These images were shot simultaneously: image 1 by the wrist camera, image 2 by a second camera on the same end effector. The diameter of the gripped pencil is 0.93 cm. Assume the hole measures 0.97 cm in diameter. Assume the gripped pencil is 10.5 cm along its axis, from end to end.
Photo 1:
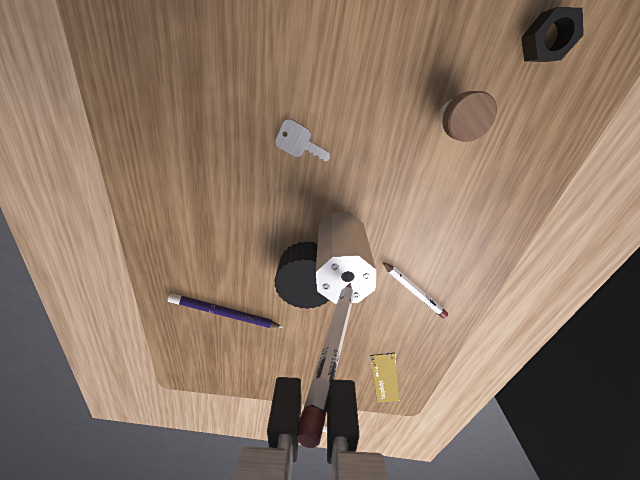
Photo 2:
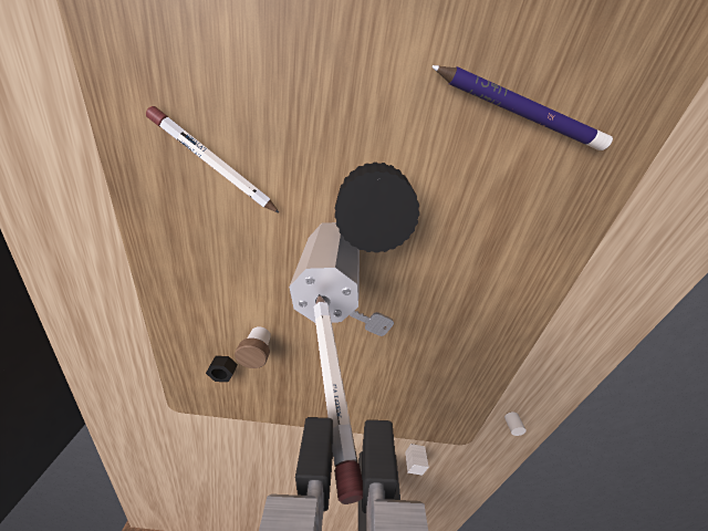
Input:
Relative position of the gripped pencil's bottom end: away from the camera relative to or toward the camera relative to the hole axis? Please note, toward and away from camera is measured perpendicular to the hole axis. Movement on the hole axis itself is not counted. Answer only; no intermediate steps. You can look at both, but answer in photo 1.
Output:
away
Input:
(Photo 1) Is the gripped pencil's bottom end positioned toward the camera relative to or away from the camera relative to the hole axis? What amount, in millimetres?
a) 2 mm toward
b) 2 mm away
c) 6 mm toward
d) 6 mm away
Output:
d
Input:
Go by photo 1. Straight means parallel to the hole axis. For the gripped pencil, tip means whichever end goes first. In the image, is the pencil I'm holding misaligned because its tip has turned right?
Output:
Yes
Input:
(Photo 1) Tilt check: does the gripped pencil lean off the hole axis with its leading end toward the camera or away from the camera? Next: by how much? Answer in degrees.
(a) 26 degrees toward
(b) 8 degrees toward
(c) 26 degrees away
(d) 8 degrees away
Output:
d
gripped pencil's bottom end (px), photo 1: [350, 283]
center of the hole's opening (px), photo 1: [347, 276]
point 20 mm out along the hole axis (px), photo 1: [350, 296]
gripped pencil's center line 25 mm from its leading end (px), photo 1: [344, 304]
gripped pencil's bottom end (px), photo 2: [319, 294]
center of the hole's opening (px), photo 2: [322, 301]
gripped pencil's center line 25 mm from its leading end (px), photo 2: [324, 324]
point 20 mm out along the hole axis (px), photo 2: [318, 323]
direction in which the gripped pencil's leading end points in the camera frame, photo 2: [-0.20, -0.57, 0.79]
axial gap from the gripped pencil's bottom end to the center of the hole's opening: 0 mm
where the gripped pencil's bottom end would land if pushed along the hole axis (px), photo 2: [319, 294]
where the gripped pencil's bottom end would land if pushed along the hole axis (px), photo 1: [350, 283]
